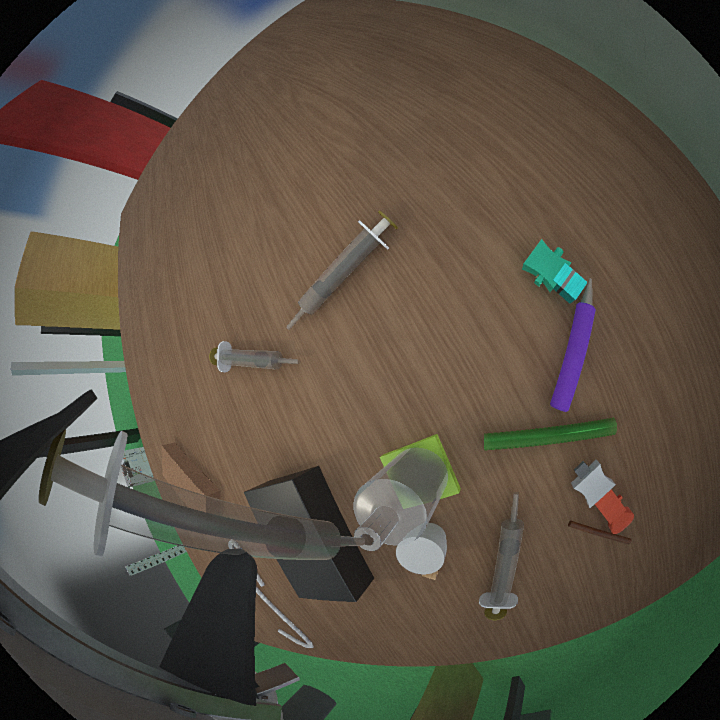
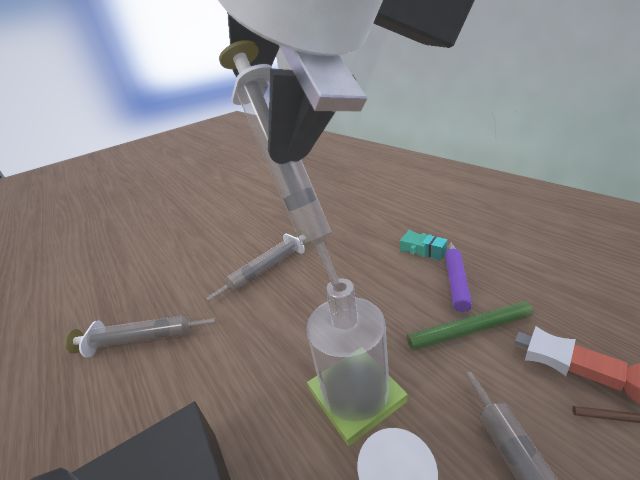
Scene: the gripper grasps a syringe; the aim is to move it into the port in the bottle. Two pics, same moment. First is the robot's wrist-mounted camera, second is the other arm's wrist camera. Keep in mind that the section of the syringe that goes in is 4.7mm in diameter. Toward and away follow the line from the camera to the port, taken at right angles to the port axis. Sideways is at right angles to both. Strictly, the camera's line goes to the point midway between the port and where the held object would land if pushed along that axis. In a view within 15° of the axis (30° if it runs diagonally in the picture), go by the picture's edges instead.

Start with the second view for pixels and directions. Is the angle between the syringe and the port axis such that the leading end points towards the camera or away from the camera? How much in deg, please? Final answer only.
Towards, 30°
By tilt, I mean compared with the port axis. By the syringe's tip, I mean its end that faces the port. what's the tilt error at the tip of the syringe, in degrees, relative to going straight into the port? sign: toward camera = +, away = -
+30°
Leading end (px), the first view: (361, 541)
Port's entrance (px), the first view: (366, 539)
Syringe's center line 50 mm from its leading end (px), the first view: (268, 534)
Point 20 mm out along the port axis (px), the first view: (344, 565)
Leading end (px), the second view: (336, 284)
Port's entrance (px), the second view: (339, 287)
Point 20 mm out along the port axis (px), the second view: (334, 252)
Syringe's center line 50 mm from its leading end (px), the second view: (294, 186)
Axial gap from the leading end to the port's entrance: 2.1 mm
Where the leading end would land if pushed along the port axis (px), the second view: (336, 287)
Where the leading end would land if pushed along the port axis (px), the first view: (363, 539)
